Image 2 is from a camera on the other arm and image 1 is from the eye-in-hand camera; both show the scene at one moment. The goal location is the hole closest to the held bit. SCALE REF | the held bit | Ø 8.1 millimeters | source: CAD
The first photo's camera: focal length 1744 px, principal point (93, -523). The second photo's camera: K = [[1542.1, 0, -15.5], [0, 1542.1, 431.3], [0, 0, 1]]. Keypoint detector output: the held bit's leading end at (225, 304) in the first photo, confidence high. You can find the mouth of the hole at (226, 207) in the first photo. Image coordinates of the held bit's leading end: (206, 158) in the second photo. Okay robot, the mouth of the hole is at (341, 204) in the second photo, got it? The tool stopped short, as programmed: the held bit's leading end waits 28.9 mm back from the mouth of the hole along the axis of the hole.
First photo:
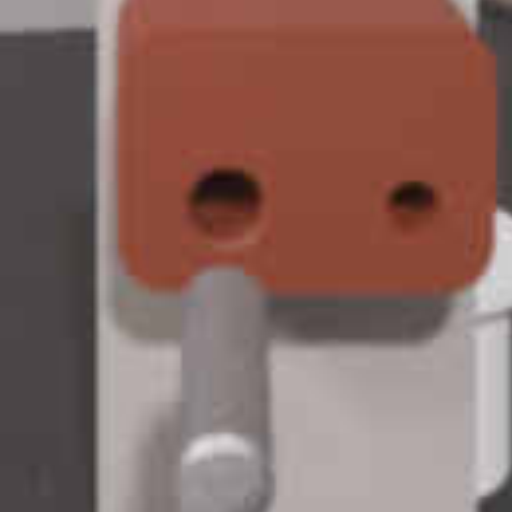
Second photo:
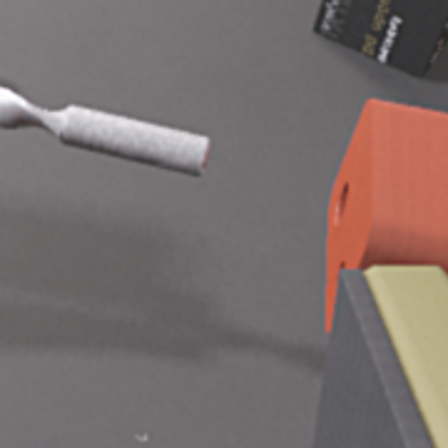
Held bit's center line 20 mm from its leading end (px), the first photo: (224, 418)
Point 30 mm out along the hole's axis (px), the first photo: (250, 340)
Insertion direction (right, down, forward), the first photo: [0.00, -0.01, 1.00]
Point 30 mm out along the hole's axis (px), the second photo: (197, 176)
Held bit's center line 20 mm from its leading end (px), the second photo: (112, 136)
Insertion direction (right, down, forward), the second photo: [0.98, 0.19, -0.01]
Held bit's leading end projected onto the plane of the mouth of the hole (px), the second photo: (345, 185)
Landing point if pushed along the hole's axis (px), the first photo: (205, 181)

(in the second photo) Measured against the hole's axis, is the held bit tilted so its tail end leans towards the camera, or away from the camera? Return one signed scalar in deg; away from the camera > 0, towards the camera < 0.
+4

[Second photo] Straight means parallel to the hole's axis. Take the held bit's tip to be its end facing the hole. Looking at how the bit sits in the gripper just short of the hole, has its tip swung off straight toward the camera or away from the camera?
Its tip has swung 4° toward the camera.
